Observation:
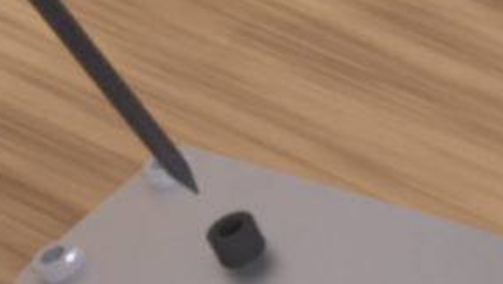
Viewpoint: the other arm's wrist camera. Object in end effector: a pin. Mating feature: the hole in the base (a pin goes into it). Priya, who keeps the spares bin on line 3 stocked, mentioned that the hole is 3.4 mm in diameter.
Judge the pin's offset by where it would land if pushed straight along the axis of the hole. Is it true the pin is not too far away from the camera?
Yes

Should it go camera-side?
No.

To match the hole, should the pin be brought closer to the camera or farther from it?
Farther

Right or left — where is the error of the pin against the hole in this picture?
Left

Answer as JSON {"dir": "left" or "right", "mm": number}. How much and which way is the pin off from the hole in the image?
{"dir": "left", "mm": 1.4}

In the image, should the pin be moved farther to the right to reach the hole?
Yes

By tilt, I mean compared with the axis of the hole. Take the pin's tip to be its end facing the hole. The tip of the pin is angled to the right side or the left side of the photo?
It is angled to the right side.
